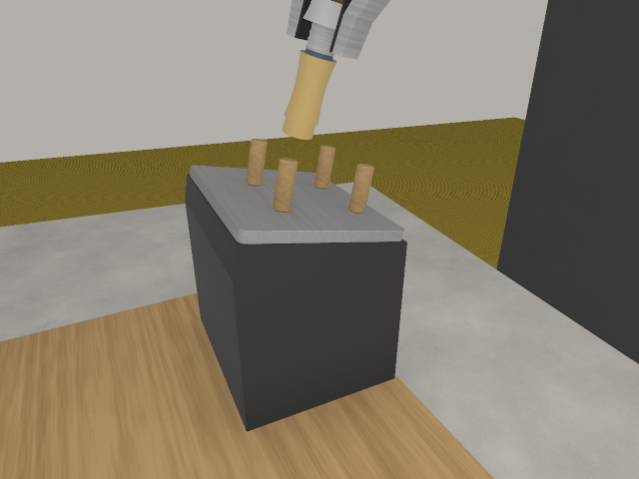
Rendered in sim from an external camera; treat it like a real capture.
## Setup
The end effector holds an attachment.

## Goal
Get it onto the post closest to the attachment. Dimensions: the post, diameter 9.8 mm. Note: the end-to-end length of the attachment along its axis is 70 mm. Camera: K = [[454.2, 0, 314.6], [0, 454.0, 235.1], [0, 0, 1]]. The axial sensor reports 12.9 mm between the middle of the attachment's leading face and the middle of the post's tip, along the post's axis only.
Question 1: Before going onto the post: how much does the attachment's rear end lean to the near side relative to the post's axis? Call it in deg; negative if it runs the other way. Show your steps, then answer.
If it were straight, the attachment would be seen about 82° from end-on
It's seen about 75° from end-on
Its rear end leans 82 - 75 = 7° to the near side, so its leading end points to the far side
So: +7

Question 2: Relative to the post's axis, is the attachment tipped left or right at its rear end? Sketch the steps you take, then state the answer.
Leading end at (297, 134)
50 mm back along its center line: (325, 31)
If it were straight, that would be at (313, 28)
The difference has a component of 12.0 px right
At about 2.15 px/mm, that's 12.0 / 2.15 = 5.6 mm
Its rear end leans asin(5.6 / 50) = 6° that way, so its leading end points left
So: Right

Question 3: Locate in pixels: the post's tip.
(289, 159)

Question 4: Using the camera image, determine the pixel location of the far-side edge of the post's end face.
(289, 157)

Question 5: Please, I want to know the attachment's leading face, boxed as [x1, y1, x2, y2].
[282, 128, 311, 140]

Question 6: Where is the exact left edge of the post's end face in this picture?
(281, 158)

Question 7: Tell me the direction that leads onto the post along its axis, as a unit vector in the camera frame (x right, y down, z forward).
[-0.17, 0.92, 0.35]

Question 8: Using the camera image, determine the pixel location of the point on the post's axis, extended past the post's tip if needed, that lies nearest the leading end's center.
(292, 134)

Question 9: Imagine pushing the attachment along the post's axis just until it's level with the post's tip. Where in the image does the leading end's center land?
(293, 158)

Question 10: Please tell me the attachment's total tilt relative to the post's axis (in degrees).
10°
